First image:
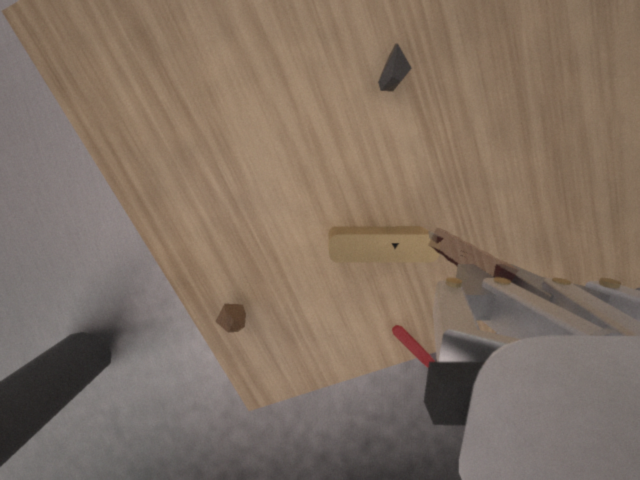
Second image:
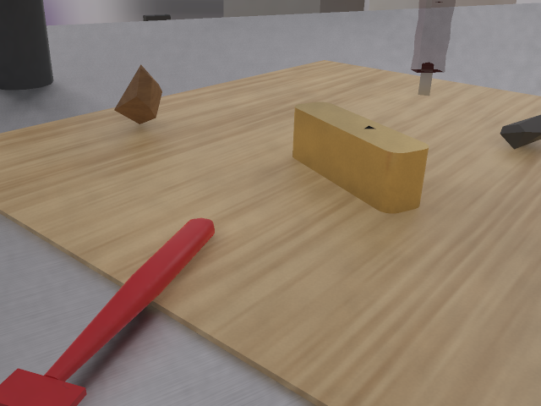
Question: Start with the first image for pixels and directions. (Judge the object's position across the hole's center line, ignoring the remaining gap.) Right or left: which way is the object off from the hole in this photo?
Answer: It's off to the right.
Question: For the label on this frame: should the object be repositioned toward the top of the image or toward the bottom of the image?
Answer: Bottom
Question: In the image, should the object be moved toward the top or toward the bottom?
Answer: Bottom
